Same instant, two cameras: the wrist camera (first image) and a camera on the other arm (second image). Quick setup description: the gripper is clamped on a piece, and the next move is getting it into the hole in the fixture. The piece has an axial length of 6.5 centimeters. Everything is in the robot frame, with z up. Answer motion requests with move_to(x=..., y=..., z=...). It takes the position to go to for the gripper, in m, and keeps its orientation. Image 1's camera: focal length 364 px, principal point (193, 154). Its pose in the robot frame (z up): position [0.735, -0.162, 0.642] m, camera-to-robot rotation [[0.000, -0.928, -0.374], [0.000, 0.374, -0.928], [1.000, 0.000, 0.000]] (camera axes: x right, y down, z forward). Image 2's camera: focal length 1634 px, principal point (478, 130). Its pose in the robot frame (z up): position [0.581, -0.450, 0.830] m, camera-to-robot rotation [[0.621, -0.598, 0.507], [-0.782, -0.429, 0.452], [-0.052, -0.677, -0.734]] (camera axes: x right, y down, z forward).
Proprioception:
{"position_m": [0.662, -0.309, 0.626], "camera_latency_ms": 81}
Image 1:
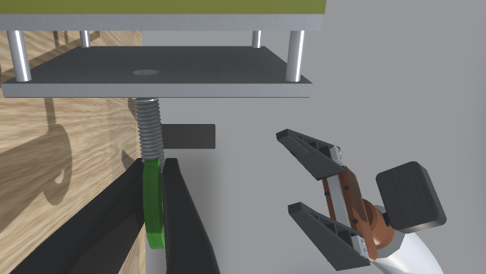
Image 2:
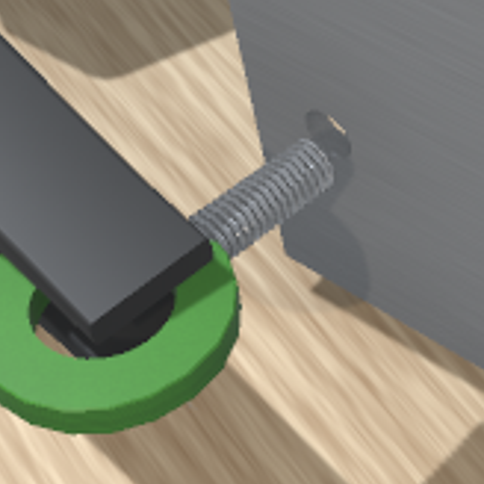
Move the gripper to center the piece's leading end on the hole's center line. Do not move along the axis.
move_to(x=0.662, y=-0.307, z=0.627)

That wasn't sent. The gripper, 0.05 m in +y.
move_to(x=0.662, y=-0.259, z=0.626)
